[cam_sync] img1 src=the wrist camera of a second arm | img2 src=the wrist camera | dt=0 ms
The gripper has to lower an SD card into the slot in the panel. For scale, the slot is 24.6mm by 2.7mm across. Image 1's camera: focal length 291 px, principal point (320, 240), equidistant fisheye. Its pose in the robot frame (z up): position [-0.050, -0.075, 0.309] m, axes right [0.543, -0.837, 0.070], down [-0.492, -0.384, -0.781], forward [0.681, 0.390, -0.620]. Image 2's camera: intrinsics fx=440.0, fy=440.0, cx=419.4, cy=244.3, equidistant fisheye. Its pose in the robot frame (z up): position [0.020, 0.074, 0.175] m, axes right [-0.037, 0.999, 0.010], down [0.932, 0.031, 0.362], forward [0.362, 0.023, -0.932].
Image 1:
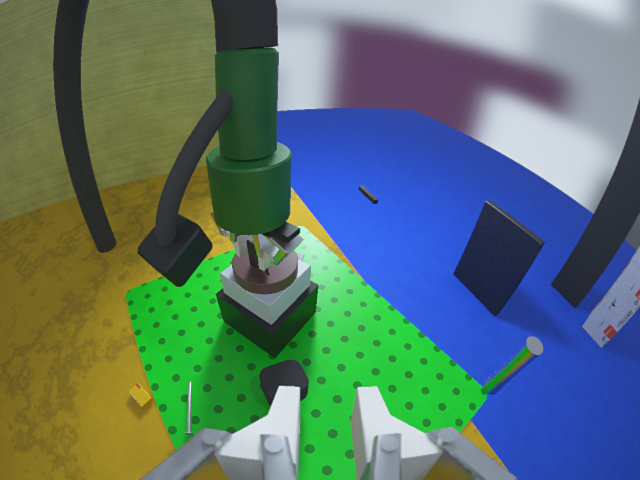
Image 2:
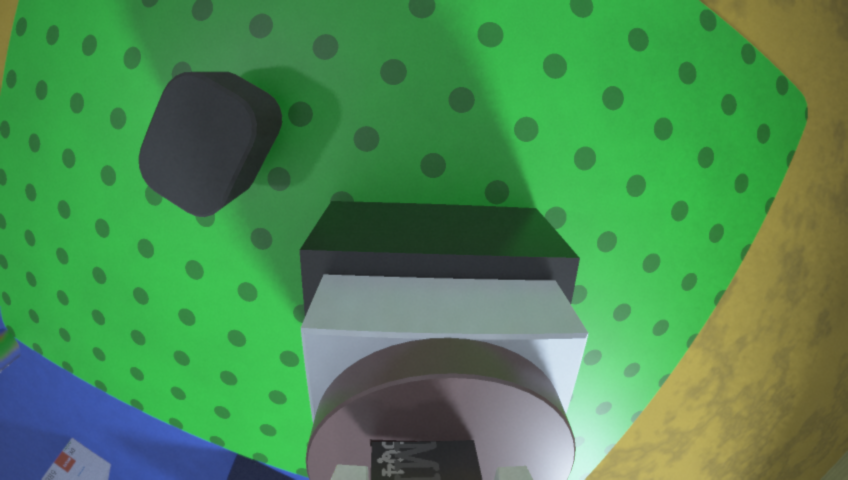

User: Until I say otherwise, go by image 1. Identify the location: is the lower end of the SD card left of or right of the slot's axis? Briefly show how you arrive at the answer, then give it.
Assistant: Leading end at (259, 269), slot at (260, 269)
Gap along the axis ≈ 0.7 mm
Pushed straight in, it lands at (259, 269)
Its miss has a component of 0.9 px left
Scale that way ≈ 0.98 px/mm
Offset = 0.9 / 0.98 = 0.9 mm
Answer: Left
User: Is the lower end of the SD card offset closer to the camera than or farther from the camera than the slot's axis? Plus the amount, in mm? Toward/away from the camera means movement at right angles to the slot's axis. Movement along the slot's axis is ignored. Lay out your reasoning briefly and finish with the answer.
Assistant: Image 1: leading end at (259, 269), slot at (260, 269)
Image 2: leading end at (423, 444), slot at (421, 444)
Let g be the gap along the axis, d the offset away from image 1's camera, and s the offset to the right in image 1
s ≈ -0.9 mm
In image 1 it looks 0.2 mm out along the axis: 0.72 g + 0.7 d = 0.2
In image 2 it looks 0.4 mm across the axis (right is positive): 0.68 d - 0.73 s = 0.4
Solving: g = 0.6 mm, d = -0.4 mm
Answer: 0.4 mm closer
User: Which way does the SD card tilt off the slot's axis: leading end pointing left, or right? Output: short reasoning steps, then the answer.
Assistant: Leading end at (259, 269)
10 mm back along its center line: (258, 261)
If it were straight, that would be at (258, 262)
The difference has a component of 0.3 px left
At about 1.0 px/mm, that's 0.3 / 1.0 = 0.3 mm
Its tail end leans asin(0.3 / 10) = 2° that way, so its leading end points right
Answer: Right
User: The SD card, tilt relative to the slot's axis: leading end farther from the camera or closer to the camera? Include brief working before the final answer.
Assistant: Leading end at (259, 269)
10 mm back along its center line: (258, 261)
If it were straight, that would be at (258, 262)
The difference has a component of 0.2 px farther from the camera
At about 0.68 px/mm, that's 0.2 / 0.68 = 0.3 mm
Its tail end leans asin(0.3 / 10) = 2° that way, so its leading end points closer to the camera
Answer: Closer
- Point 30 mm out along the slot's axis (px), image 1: (258, 246)
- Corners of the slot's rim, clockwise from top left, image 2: (369, 439), (473, 440), (472, 448), (369, 446)
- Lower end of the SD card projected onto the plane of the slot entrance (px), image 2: (423, 441)
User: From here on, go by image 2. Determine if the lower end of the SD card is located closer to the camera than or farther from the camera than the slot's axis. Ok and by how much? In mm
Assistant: 1.0 mm closer
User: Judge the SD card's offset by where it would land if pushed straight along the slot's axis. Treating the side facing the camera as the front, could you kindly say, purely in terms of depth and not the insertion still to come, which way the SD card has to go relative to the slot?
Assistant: Toward the back
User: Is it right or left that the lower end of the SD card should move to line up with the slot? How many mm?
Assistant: 0.4 mm left
